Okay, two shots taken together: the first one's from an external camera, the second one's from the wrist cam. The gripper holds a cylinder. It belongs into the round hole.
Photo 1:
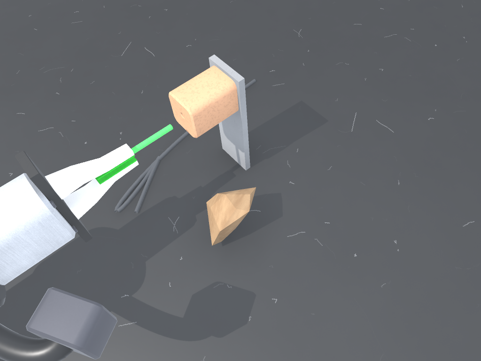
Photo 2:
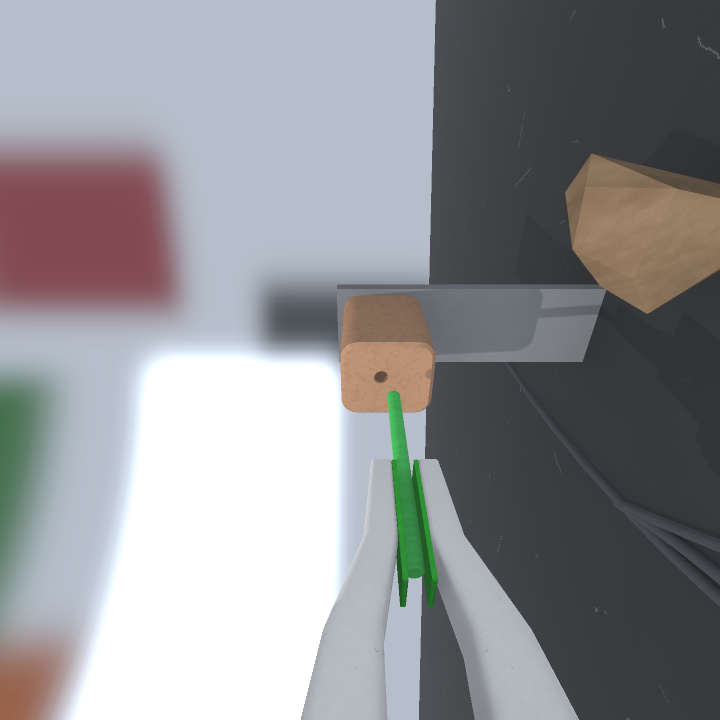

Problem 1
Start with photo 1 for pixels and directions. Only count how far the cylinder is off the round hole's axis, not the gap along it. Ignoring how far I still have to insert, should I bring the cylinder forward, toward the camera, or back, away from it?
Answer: I should bring it forward.

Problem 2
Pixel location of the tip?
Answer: (171, 126)

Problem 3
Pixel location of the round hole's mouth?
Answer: (182, 115)

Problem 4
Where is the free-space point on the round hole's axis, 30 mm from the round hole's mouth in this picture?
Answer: (148, 137)

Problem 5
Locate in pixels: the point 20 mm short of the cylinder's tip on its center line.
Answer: (149, 140)

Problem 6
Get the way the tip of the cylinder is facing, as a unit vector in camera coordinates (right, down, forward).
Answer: [0.76, -0.56, 0.32]

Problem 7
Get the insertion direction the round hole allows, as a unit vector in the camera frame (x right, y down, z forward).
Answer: [0.76, -0.56, 0.32]

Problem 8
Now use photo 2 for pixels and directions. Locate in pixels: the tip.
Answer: (393, 395)

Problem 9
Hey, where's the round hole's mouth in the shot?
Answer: (381, 377)

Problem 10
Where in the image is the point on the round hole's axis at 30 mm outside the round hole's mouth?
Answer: (386, 436)

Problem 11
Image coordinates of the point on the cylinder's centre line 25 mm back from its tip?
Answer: (399, 449)

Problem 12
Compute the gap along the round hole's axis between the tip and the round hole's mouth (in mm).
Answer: 10.8 mm

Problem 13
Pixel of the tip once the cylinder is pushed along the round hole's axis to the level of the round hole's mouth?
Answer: (391, 377)

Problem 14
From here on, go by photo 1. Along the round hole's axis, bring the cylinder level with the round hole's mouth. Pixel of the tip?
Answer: (183, 118)
